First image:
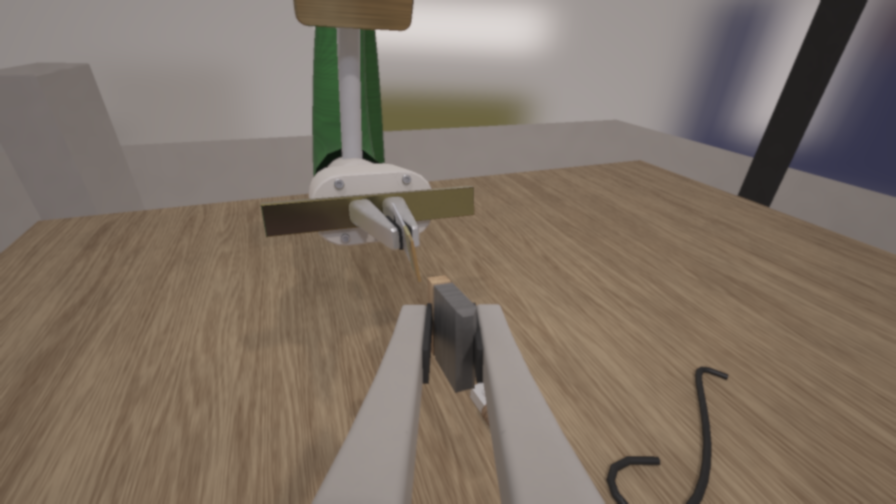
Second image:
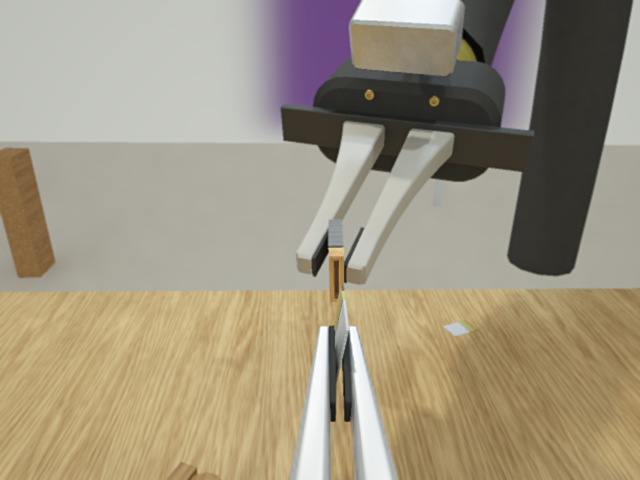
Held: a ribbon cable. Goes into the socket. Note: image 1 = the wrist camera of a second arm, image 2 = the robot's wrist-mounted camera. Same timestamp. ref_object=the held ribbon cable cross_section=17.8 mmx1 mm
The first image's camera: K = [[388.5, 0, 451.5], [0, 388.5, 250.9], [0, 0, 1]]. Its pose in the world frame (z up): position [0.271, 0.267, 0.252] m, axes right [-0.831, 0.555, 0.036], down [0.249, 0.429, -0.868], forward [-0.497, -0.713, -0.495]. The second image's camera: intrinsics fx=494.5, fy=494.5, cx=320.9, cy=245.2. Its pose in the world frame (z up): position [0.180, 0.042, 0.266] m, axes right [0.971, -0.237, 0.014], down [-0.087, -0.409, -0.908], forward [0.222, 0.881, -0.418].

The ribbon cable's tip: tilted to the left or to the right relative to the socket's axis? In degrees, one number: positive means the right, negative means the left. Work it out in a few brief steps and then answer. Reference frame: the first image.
Tip at (416, 262)
20 mm back along its center line: (401, 231)
If it were straight, that would be at (402, 246)
The difference has a component of 1.0 px to the left
At about 2.6 px/mm, that's 1.0 / 2.6 = 0.4 mm
Its rear end leans asin(0.4 / 20) = 1° that way, so its tip points to the right
=> 1

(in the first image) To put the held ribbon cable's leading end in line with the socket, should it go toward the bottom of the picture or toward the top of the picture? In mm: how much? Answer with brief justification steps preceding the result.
Tip at (416, 262), socket at (436, 311)
Gap along the axis ≈ 23.1 mm
Pushed straight in, it lands at (437, 286)
Its miss has a component of 25.5 px toward the top of the picture
Scale that way ≈ 3.22 px/mm
Offset = 25.5 / 3.22 = 7.9 mm
=> down, 7.9 mm

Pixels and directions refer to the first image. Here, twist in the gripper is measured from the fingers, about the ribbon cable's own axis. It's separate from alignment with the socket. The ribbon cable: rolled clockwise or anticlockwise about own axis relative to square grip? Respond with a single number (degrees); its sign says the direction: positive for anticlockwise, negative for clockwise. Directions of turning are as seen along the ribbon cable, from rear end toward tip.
-10

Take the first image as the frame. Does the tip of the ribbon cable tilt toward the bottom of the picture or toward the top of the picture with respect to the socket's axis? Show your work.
Tip at (416, 262)
20 mm back along its center line: (401, 231)
If it were straight, that would be at (402, 246)
The difference has a component of 15.6 px toward the top of the picture
At about 2.55 px/mm, that's 15.6 / 2.55 = 6.1 mm
Its rear end leans asin(6.1 / 20) = 18° that way, so its tip points toward the bottom of the picture
=> down

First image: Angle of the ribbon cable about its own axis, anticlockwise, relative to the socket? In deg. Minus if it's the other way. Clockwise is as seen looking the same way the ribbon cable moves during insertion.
-12
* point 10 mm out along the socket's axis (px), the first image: (426, 298)
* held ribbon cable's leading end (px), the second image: (336, 311)
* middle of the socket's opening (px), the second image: (336, 280)
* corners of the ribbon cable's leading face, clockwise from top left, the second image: (340, 285), (344, 285), (333, 336), (330, 335)
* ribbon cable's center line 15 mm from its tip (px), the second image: (338, 335)
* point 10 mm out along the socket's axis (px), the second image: (337, 300)
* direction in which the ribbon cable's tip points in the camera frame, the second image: [-0.01, -0.34, 0.94]
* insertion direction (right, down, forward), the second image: [0.00, -0.61, 0.79]
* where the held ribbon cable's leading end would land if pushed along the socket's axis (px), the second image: (335, 263)

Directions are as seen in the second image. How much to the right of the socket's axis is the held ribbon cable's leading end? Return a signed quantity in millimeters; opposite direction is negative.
-0.3
